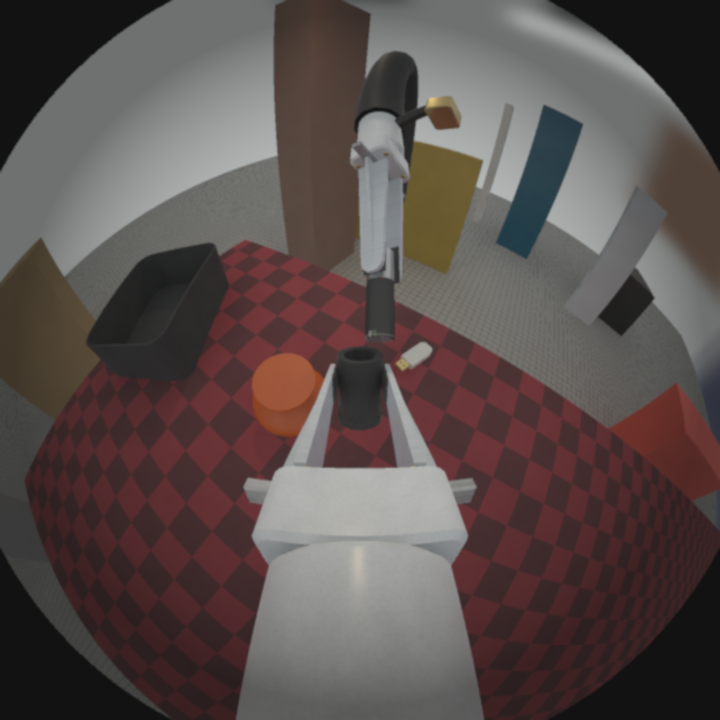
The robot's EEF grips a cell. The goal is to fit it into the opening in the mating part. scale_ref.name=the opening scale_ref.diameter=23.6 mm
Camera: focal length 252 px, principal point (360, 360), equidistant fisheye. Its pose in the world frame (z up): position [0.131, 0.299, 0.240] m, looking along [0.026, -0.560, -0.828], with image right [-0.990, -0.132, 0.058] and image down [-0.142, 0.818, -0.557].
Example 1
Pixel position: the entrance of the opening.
(359, 353)
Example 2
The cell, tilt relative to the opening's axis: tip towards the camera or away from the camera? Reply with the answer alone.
Towards
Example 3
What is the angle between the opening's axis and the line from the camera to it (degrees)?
68°
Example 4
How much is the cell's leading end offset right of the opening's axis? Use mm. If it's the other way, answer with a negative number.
+13.9
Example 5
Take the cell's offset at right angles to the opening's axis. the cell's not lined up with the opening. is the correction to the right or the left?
to the left
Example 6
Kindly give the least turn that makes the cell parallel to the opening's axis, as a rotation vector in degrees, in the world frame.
[-31, -3, 3]
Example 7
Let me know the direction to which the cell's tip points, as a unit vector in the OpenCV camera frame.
[-0.03, 0.99, -0.14]
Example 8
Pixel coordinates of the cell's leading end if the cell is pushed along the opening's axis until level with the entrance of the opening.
(379, 355)
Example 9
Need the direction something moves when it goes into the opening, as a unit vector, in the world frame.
[-0.12, 0.53, -0.84]
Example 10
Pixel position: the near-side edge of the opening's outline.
(359, 360)
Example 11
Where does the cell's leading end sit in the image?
(379, 339)
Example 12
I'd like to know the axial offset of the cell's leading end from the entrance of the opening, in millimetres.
11.9 mm
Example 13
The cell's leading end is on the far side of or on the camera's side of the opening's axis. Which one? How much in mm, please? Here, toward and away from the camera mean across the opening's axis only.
Camera's side, 2.7 mm
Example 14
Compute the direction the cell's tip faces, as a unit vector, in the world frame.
[-0.11, 0.89, -0.44]
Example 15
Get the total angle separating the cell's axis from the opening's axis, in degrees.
31°
